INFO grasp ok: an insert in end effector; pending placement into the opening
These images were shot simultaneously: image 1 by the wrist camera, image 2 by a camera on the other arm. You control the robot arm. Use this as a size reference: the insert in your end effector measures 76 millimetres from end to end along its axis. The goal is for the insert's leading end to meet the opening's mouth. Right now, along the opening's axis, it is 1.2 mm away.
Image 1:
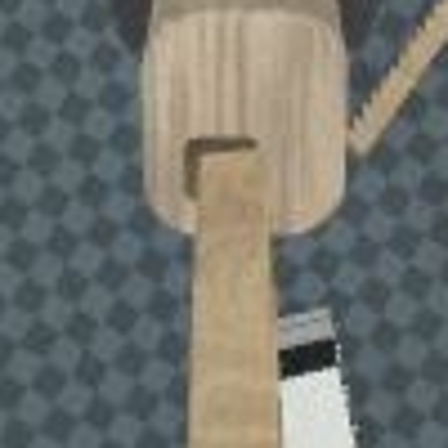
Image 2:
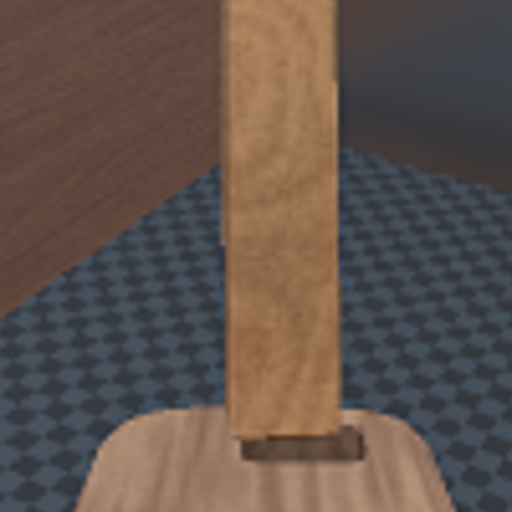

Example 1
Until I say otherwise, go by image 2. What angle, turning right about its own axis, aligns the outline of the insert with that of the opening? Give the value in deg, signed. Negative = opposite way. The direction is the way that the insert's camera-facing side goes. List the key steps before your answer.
Across its tip, its midline runs from [234, 426] to [328, 422]
Matched to the opening, that would run from [234, 425] to [329, 424]
So it's rolled about 6° right
So: -6

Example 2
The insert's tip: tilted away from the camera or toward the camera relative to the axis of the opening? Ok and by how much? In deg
Away, 1°

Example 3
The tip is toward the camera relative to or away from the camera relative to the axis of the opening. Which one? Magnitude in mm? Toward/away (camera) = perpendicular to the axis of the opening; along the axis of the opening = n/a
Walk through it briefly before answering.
Image 2: tip at [281, 424], opening at [302, 442]
Image 1: tip at [234, 178], opening at [221, 170]
Let g be the gap along the axis, d the offset away from image 2's camera, and s the offset to the right in image 2
s ≈ -1.6 mm
In image 2 it looks 1.2 mm out along the axis: 0.96 g + 0.3 d = 1.2
In image 1 it looks 1.0 mm out along the axis: 0.55 g + 0.84 d = 1.0
Solving: g = 1.1 mm, d = 0.5 mm
So: Away, 0.5 mm

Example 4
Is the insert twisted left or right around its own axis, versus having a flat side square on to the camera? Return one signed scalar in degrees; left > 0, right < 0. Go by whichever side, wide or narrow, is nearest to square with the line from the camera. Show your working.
Across its tip, its midline runs from [234, 426] to [328, 422]
Square to the camera, that would run from [234, 425] to [329, 424]
So it's rolled about 6° right
So: -6

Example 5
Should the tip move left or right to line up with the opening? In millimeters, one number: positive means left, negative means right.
-1.6

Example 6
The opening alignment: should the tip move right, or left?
Right
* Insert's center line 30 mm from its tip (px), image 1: [236, 357]
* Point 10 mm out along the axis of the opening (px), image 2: [302, 305]
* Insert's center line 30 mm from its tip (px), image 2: [277, 21]
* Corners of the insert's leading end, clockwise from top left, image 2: [231, 412], [322, 408], [336, 437], [238, 442]
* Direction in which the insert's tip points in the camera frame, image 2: [0.01, 1.00, -0.05]
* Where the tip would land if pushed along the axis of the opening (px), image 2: [281, 440]
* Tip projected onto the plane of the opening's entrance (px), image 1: [234, 173]
